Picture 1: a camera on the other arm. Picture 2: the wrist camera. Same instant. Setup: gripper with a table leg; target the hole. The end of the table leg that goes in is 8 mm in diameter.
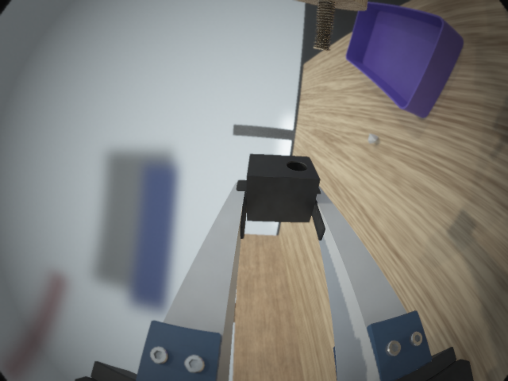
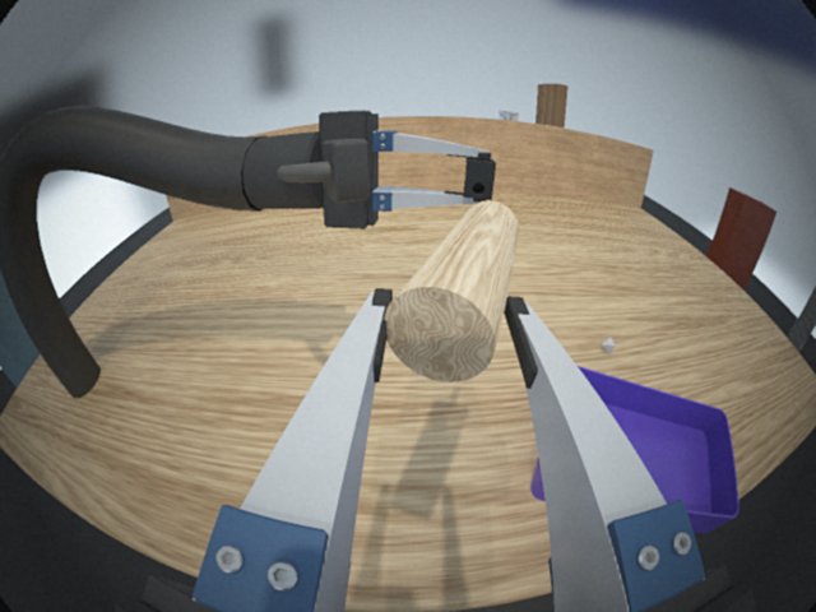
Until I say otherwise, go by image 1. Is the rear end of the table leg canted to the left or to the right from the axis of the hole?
right

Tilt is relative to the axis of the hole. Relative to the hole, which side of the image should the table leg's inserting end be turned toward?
Right

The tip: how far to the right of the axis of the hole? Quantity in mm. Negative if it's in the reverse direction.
+5.4

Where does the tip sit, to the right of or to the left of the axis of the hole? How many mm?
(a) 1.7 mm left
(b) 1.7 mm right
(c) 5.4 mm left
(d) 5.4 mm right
d

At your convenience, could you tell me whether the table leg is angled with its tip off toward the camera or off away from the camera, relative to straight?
Away

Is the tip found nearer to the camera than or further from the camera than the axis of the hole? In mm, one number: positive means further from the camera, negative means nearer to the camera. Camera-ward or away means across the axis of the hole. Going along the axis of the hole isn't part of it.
+10.3

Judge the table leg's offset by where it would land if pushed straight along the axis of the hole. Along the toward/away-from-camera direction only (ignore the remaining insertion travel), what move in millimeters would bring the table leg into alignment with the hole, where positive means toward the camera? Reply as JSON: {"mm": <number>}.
{"mm": 10.3}
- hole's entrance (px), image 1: (297, 165)
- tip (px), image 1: (322, 49)
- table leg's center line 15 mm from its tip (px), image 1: (325, 18)
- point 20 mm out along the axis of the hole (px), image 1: (302, 125)
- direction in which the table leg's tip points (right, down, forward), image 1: [0.00, 0.67, 0.74]
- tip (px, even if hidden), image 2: (495, 218)
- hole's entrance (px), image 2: (478, 188)
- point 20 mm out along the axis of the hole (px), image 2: (480, 194)
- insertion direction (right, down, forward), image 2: [0.15, -0.56, 0.82]
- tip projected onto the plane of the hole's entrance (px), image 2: (488, 199)
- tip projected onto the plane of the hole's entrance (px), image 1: (309, 159)

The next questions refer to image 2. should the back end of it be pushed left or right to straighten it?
right

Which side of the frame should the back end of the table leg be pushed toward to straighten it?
Right
